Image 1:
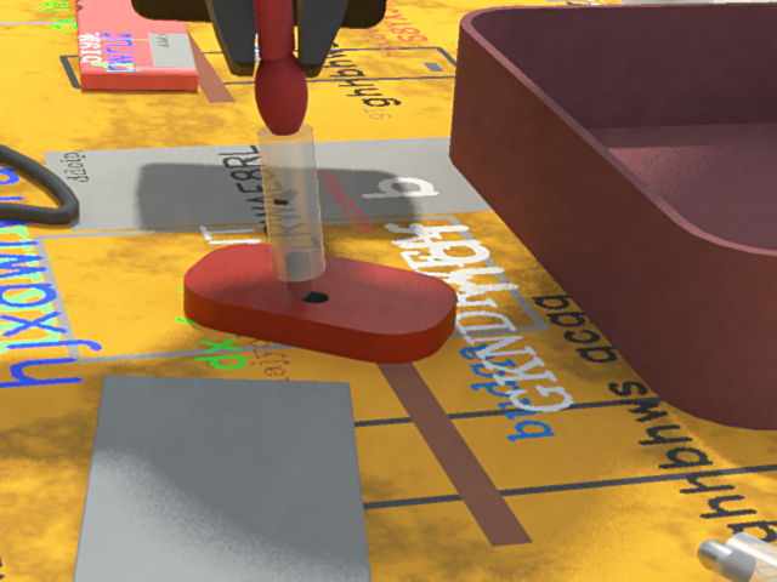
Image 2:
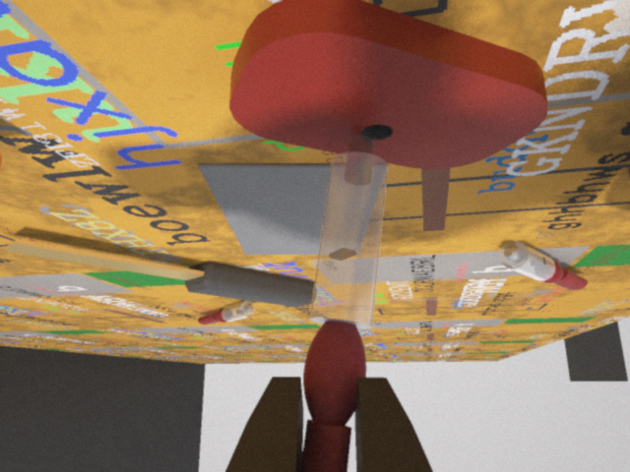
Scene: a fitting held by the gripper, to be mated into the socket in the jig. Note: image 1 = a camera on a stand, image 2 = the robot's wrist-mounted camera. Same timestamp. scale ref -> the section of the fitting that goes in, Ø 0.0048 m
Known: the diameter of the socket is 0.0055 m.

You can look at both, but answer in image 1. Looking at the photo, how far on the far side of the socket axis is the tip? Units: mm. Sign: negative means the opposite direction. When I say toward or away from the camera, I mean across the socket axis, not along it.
-1.1
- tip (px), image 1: (300, 295)
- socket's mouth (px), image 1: (313, 297)
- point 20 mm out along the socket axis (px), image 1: (318, 202)
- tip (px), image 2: (362, 139)
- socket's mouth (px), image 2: (376, 132)
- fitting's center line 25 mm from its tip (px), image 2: (346, 270)
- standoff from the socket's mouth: 0.8 mm
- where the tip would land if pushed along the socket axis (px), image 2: (362, 135)
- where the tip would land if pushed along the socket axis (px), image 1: (300, 298)
